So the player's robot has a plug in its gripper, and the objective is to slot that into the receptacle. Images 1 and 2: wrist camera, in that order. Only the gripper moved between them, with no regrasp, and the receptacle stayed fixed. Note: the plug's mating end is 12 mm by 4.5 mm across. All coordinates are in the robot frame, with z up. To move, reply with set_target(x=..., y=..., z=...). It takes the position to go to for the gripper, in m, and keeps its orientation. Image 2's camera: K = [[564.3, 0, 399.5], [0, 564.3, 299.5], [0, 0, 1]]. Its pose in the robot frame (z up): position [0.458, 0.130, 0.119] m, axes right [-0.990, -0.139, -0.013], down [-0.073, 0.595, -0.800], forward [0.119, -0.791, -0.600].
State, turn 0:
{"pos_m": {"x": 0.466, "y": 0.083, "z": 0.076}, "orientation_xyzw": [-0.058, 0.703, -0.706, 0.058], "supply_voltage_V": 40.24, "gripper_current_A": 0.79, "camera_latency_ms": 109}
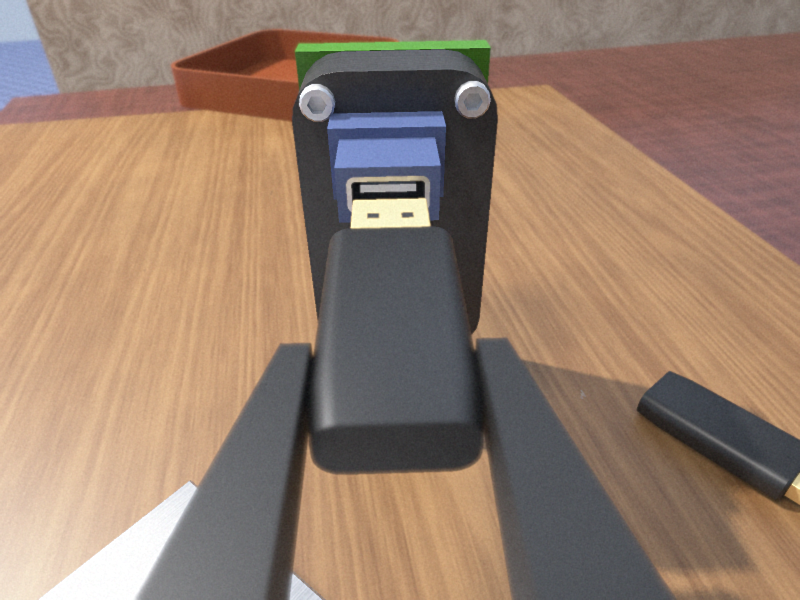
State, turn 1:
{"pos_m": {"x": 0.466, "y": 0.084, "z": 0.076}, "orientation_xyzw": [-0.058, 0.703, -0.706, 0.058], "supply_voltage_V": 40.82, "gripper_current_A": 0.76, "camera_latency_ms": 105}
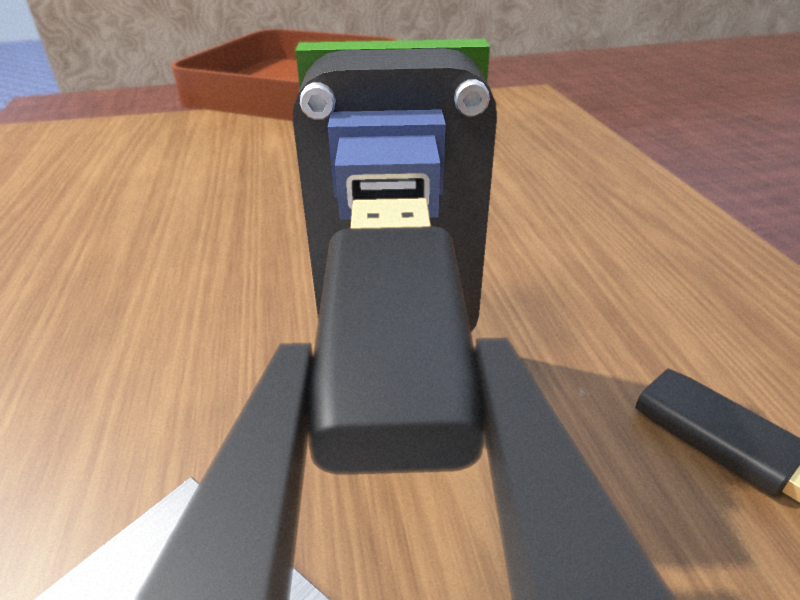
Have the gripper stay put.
set_target(x=0.466, y=0.084, z=0.076)
